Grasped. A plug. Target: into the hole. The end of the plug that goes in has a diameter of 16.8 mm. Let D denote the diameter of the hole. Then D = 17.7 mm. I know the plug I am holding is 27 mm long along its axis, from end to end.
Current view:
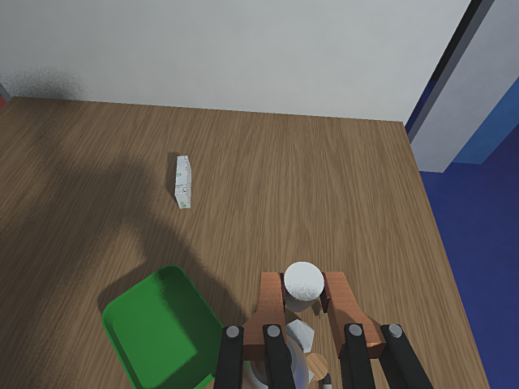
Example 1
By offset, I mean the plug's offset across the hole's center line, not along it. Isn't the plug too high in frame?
Yes

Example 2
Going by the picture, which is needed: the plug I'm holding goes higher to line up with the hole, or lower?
lower

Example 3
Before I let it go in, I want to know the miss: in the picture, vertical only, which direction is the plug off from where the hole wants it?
Up

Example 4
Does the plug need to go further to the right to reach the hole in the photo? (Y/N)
N

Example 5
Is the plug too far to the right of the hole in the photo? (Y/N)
Y
